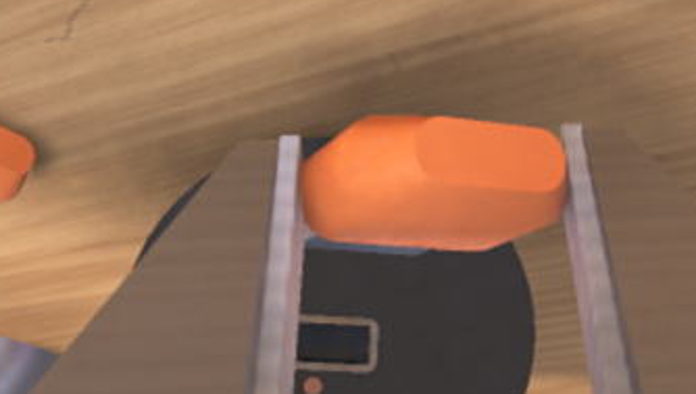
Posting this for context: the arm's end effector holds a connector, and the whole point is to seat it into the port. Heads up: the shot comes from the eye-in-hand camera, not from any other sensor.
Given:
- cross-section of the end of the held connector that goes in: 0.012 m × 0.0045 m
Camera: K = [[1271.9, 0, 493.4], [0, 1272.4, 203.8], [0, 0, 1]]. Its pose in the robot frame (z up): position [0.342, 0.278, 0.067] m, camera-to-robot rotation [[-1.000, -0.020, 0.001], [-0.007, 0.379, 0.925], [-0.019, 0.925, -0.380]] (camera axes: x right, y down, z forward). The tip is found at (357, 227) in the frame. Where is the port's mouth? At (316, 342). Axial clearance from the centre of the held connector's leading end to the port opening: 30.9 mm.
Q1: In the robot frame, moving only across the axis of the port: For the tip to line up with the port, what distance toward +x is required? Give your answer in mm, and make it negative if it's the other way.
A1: 3.8
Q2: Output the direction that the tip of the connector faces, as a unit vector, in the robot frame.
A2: [0.42, 0.90, -0.15]
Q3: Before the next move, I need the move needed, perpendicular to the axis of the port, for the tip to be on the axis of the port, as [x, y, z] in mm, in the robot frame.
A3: [3.8, -0.4, 2.4]
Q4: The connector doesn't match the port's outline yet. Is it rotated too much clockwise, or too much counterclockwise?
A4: It's rotated too much counterclockwise.
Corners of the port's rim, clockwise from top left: (263, 319), (371, 325), (369, 365), (260, 360)
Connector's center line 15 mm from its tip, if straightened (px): (361, 161)
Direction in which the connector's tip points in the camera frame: [-0.42, 0.19, 0.89]
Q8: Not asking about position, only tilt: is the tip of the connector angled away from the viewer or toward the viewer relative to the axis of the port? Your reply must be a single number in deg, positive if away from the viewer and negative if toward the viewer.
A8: 10
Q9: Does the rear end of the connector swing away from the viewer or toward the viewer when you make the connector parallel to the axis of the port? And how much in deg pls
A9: 10 degrees away
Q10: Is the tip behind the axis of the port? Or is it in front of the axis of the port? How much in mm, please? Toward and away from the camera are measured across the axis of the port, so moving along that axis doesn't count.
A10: 2.2 mm behind
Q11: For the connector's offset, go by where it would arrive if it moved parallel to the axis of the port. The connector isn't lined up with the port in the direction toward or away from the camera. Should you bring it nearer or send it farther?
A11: Nearer
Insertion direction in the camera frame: [-0.12, 0.37, 0.92]
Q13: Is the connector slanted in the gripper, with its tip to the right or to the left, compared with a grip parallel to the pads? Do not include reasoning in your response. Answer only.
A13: Left
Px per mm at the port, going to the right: 8.9
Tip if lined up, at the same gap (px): (313, 249)
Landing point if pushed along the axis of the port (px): (351, 324)
